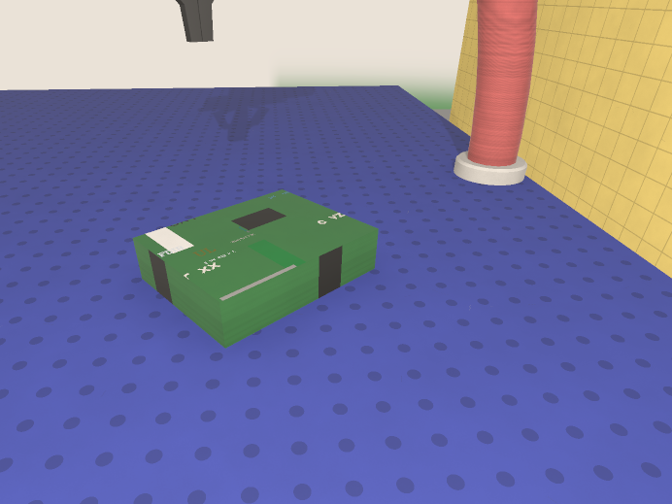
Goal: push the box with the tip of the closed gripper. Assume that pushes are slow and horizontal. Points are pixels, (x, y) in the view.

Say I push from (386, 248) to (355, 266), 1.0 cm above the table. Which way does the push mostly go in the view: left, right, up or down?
left

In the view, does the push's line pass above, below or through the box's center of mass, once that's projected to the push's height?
Below it

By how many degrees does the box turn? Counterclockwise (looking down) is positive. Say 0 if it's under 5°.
-14
